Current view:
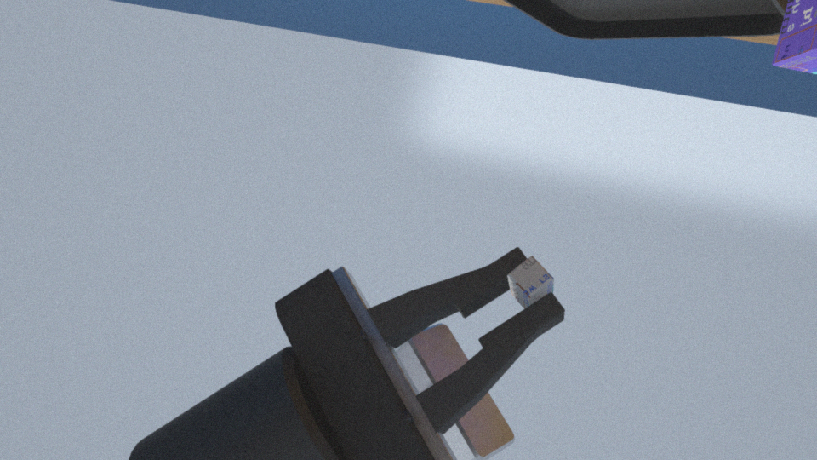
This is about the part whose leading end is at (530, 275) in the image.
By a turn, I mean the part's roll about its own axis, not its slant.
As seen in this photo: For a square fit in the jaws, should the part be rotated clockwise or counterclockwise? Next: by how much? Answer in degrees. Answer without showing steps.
clockwise, 6 deg
